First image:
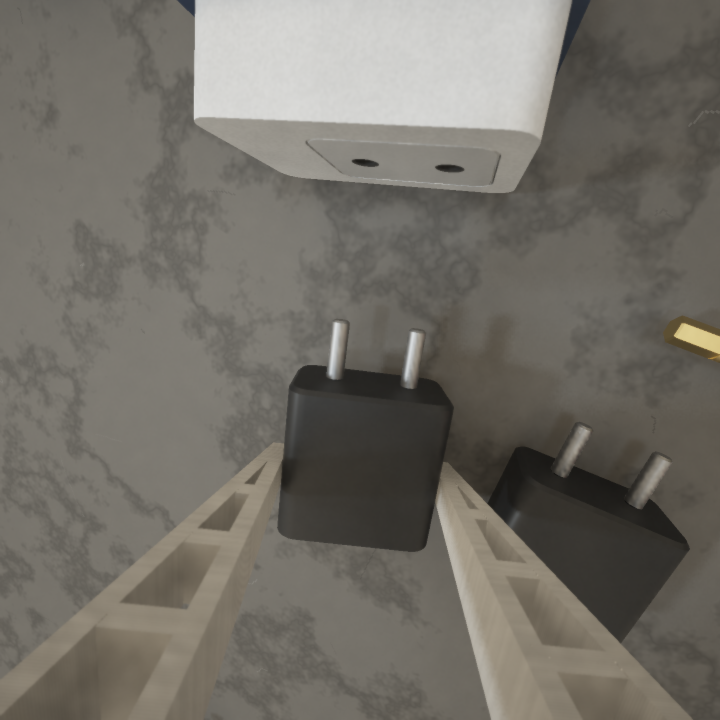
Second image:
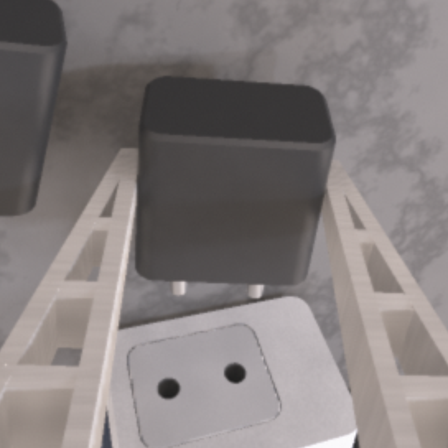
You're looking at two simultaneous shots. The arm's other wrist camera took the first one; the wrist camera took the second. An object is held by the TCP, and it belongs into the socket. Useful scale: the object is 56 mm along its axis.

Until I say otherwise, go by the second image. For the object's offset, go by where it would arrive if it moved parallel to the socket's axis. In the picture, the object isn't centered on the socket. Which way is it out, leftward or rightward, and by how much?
Rightward, 0.9 mm

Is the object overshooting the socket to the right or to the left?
right

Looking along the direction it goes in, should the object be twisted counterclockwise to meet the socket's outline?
Yes.

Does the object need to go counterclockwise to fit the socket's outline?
Yes

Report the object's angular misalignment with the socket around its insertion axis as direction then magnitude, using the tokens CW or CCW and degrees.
CW 16
